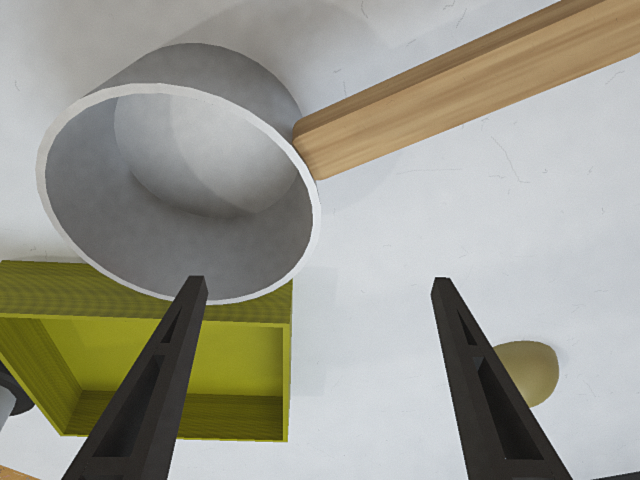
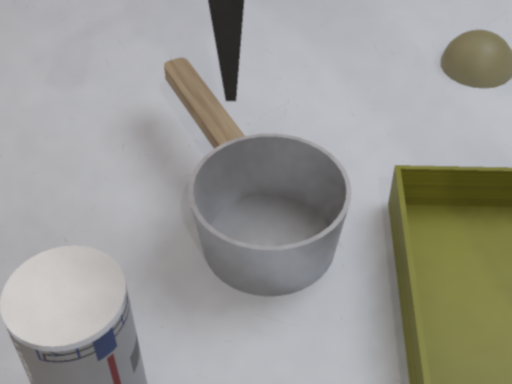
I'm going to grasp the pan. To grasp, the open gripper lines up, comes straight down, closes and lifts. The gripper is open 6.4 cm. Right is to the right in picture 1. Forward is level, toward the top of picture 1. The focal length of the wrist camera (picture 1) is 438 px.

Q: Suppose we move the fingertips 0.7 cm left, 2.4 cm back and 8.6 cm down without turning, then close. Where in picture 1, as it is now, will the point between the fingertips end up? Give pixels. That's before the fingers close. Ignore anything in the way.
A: (304, 181)

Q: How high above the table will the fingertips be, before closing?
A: 3.7 cm

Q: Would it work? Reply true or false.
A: true
